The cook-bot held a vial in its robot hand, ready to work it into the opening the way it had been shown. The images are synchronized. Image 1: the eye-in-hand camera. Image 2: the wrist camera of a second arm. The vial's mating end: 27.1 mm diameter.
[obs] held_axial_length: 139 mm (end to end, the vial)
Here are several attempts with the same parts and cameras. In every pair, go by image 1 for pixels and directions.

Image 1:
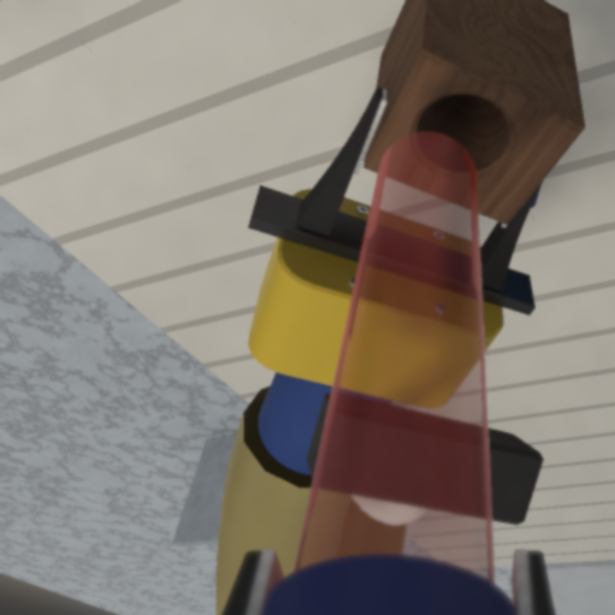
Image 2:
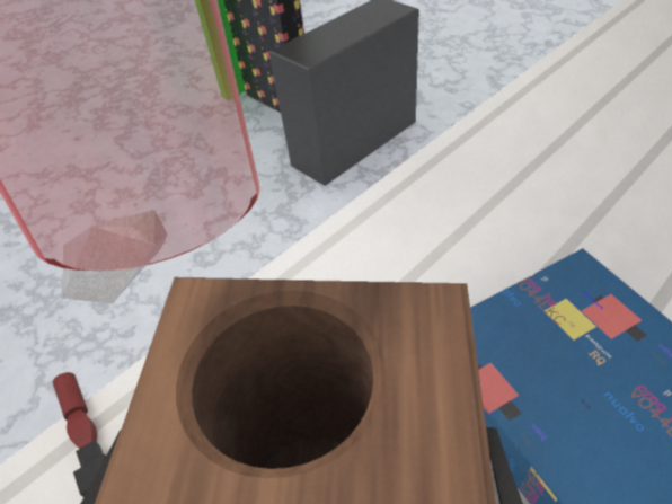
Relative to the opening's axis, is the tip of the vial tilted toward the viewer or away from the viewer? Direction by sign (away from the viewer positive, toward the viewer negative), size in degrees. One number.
+14
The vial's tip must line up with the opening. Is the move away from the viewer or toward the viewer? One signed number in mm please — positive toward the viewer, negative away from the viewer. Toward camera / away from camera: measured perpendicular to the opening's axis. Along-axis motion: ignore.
-10
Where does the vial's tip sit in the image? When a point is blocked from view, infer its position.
[427, 177]

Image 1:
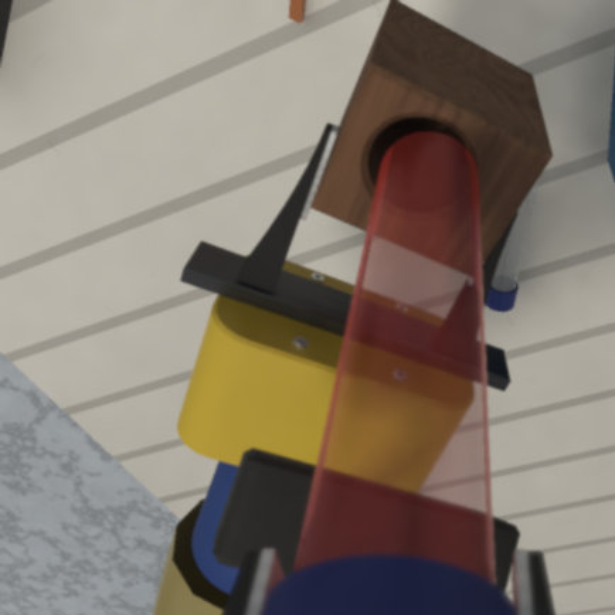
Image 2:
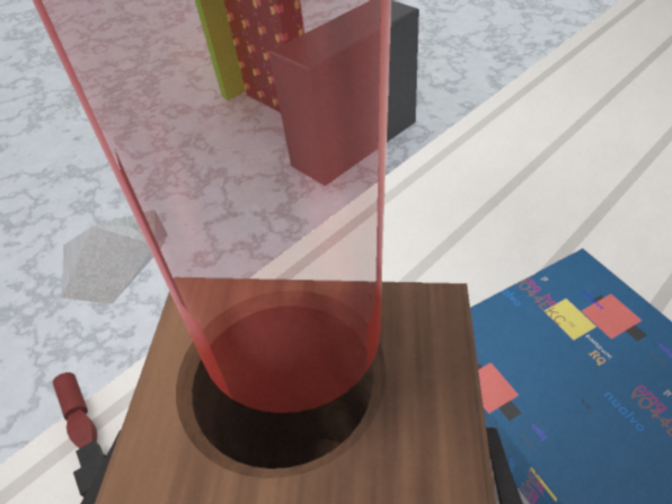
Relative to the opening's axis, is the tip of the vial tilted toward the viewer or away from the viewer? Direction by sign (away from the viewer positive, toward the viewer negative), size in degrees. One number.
0
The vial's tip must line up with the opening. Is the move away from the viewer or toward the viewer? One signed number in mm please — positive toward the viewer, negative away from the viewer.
-2
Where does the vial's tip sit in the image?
[429, 177]
